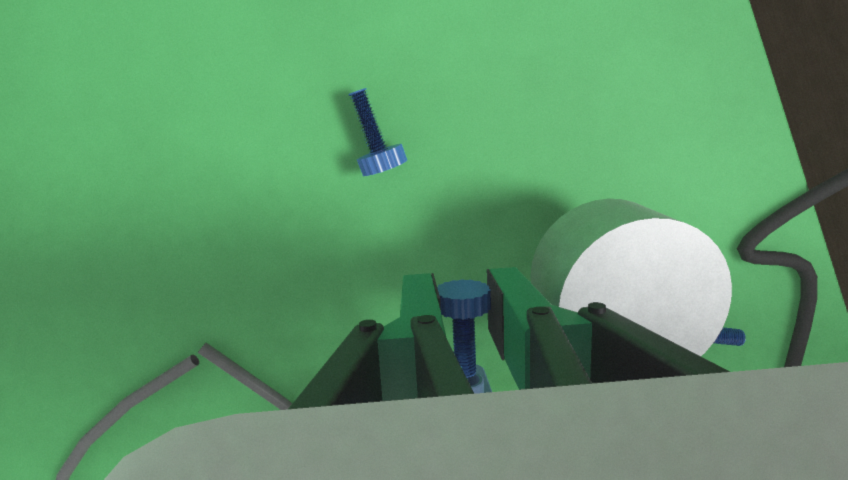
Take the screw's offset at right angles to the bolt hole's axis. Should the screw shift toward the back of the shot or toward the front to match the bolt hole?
Toward the back

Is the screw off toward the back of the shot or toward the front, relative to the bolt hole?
Toward the front

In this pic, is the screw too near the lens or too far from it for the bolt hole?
Too near
